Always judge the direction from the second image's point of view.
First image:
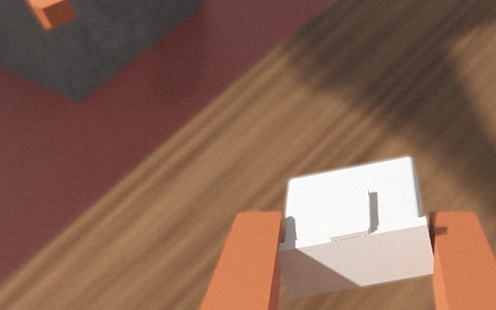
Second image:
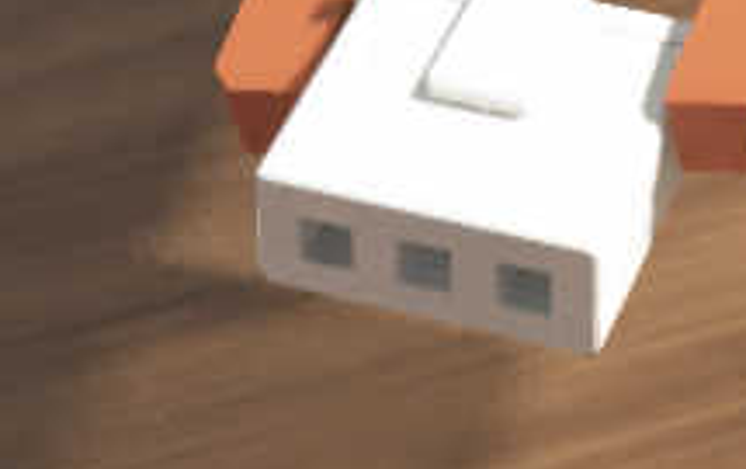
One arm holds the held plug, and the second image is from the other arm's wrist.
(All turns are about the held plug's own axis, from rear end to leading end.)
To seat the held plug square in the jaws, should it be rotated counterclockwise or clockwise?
counterclockwise
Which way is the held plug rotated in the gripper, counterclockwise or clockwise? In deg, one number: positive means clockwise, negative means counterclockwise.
12.7
